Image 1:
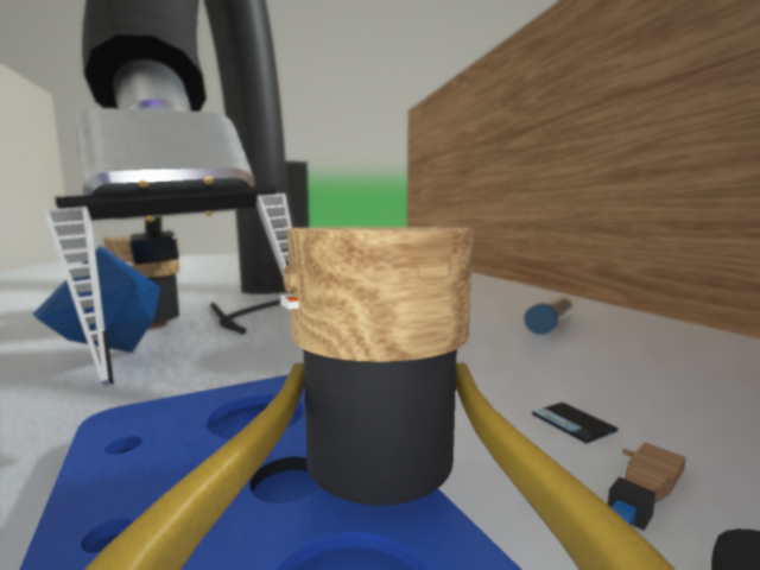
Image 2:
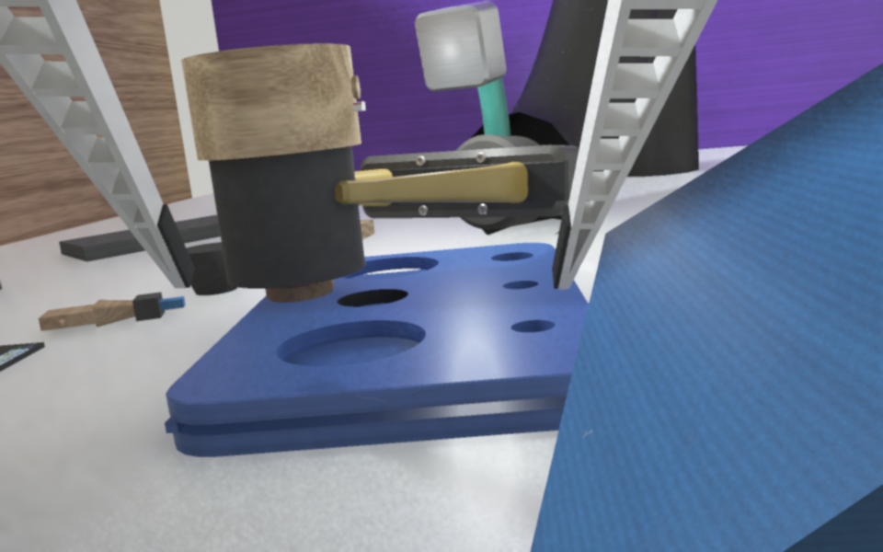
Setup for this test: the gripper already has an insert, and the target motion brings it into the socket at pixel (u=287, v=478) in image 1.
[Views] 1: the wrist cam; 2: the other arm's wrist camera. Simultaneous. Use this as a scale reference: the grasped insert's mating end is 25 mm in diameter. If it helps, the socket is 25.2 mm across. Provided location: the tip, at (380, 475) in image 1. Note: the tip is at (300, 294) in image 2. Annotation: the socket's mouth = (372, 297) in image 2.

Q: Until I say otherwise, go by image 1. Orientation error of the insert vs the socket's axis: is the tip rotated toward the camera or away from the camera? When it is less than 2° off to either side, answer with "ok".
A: ok
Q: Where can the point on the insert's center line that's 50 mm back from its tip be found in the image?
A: (379, 338)
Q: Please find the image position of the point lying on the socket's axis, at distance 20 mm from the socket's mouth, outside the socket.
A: (285, 424)
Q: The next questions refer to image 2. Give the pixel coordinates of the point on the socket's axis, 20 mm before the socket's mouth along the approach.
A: (366, 241)
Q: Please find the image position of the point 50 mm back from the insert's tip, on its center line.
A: (281, 158)
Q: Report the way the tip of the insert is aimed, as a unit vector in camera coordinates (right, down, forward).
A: [0.09, 0.97, 0.22]
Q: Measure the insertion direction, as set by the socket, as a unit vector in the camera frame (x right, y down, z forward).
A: [0.09, 0.97, 0.22]
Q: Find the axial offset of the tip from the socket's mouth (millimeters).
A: 0 mm
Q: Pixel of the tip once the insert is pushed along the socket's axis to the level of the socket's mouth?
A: (300, 294)
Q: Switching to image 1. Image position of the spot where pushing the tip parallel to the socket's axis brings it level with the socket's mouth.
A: (380, 476)
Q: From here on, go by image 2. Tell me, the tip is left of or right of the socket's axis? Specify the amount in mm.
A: Left, 25 mm
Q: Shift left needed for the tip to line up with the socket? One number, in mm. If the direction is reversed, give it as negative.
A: -25
